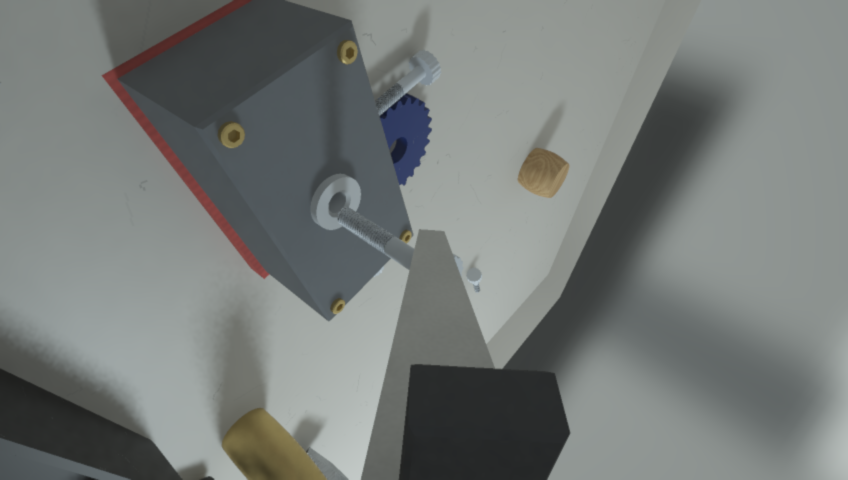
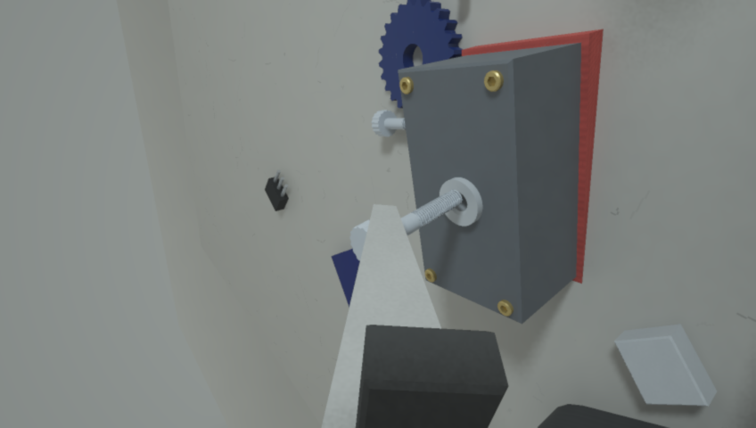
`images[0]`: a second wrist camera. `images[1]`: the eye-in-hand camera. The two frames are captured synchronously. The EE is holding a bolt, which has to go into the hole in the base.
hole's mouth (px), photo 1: [339, 204]
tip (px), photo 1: [344, 215]
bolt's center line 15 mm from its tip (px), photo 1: [377, 236]
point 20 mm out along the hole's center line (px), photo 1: [386, 232]
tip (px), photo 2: [455, 197]
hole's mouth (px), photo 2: [457, 203]
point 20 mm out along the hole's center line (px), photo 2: [417, 223]
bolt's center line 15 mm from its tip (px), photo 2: [426, 214]
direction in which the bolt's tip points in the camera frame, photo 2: [0.73, -0.38, 0.57]
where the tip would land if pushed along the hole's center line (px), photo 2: [459, 195]
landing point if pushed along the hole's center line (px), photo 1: [340, 213]
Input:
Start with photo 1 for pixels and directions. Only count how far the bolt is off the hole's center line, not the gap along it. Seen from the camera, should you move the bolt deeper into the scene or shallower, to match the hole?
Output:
Shallower
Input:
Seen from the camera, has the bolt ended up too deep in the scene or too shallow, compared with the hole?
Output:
Too deep
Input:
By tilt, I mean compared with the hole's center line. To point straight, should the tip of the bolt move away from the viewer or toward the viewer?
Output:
toward
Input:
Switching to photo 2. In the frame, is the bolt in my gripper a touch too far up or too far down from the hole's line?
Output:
up
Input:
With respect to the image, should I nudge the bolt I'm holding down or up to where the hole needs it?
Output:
down
